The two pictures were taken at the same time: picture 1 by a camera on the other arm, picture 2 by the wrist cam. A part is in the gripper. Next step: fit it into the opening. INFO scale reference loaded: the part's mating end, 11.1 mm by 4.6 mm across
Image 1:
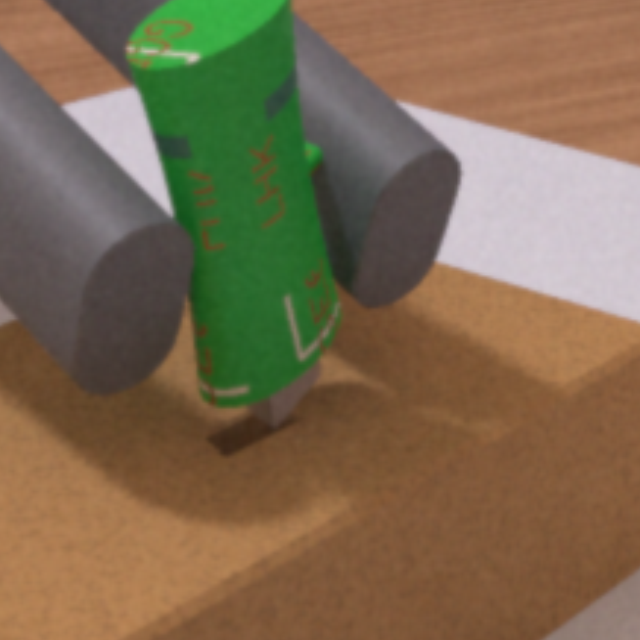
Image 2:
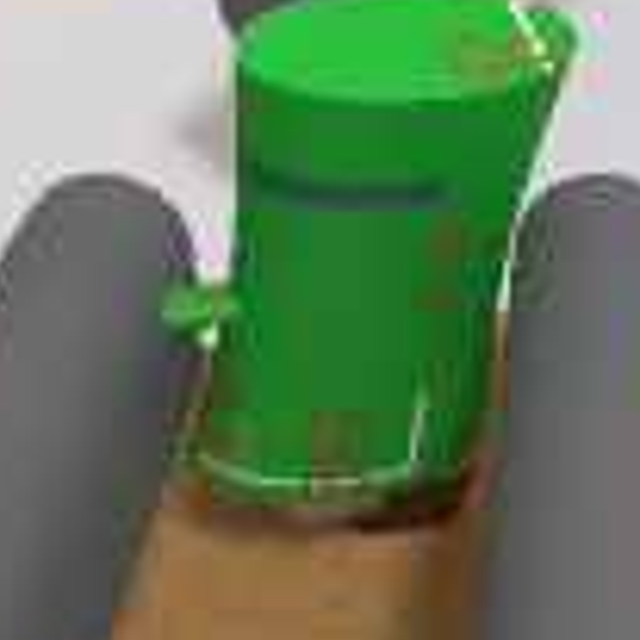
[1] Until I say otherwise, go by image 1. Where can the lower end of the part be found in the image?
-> (280, 398)

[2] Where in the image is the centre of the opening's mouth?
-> (246, 429)

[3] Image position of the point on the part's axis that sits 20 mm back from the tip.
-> (251, 236)

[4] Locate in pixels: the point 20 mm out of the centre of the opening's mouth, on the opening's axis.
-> (240, 252)

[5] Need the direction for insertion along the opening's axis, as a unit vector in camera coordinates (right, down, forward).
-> [-0.03, 0.86, 0.50]

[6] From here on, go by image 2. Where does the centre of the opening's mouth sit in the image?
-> (404, 501)

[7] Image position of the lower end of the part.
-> (330, 496)

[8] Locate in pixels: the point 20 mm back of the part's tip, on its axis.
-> (363, 307)

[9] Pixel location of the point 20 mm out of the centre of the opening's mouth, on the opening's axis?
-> (387, 316)

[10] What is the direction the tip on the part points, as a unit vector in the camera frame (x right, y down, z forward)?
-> [-0.20, 0.73, 0.66]

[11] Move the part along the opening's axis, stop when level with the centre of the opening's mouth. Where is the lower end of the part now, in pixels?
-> (332, 510)

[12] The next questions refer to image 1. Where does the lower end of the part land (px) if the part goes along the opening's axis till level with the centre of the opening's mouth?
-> (281, 412)

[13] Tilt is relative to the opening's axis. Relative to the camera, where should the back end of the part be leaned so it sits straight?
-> Away from the camera

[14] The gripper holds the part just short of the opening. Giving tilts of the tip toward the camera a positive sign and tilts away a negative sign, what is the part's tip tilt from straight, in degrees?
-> -8°

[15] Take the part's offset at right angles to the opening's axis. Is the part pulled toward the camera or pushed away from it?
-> pushed

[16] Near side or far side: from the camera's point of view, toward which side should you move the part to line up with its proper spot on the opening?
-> Near side

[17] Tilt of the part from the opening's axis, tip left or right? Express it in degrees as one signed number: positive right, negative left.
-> +8

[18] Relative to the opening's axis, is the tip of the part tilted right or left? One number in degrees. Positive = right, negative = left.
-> +8

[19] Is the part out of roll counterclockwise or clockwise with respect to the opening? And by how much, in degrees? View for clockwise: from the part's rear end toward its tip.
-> 12 deg counterclockwise
